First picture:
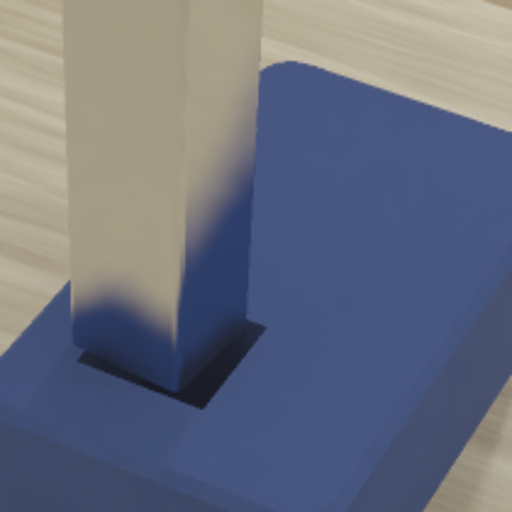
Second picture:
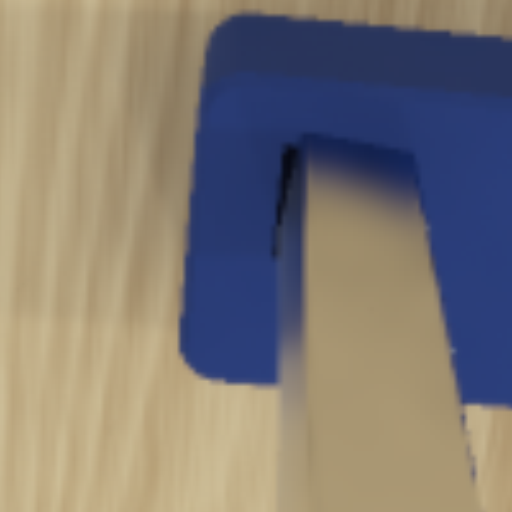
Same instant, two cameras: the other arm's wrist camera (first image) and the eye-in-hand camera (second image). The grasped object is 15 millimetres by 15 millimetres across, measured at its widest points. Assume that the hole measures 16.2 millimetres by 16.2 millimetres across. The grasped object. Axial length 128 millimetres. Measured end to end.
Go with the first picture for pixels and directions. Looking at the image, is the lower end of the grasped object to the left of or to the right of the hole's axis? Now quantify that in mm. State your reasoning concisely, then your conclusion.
Leading end at (159, 332), hole at (172, 343)
Gap along the axis ≈ 0.4 mm
Pushed straight in, it lands at (159, 335)
Its miss has a component of 13.3 px to the left
Scale that way ≈ 8.73 px/mm
Offset = 13.3 / 8.73 = 1.5 mm
So: Left, 1.5 mm

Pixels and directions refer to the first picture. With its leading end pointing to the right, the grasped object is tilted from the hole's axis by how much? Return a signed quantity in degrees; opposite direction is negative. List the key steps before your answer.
Leading end at (159, 332)
30 mm back along its center line: (162, 107)
If it were straight, that would be at (164, 108)
The difference has a component of 1.7 px to the left
At about 9.68 px/mm, that's 1.7 / 9.68 = 0.2 mm
Its tail end leans asin(0.2 / 30) = 0° that way
So: 0

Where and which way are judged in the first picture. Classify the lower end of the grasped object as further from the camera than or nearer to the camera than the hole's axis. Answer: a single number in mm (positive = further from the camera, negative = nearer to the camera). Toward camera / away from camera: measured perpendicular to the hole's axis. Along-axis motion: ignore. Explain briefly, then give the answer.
The first picture: leading end at (159, 332), hole at (172, 343)
The second picture: leading end at (346, 195), hole at (340, 208)
Let g be the gap along the axis, d the offset away from the first picture's camera, and s the offset to the right in the first picture
s ≈ -1.5 mm
In the first picture it looks 1.2 mm out along the axis: 0.76 g + 0.65 d = 1.2
In the second picture it looks 0.9 mm across the axis (right is positive): 0.96 d + 0.29 s = 0.9
Solving: g = 0.4 mm, d = 1.4 mm
So: 1.4

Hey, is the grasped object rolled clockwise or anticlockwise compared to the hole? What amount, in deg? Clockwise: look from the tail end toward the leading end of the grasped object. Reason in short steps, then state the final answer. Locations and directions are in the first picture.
Across its leading end, its midline runs from (106, 307) to (214, 358)
Matched to the hole, that would run from (102, 311) to (217, 354)
So it's rolled about 6° clockwise
So: Clockwise, 6 degrees

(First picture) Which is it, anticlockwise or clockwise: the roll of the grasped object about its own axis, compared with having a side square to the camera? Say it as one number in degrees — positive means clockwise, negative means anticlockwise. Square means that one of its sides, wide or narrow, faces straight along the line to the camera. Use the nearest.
34
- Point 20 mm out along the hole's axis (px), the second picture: (345, 276)
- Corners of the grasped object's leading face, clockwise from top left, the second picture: (301, 130), (417, 153), (389, 258), (277, 236)
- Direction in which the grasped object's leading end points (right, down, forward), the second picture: [0.01, -0.45, 0.89]
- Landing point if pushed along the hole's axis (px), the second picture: (346, 194)
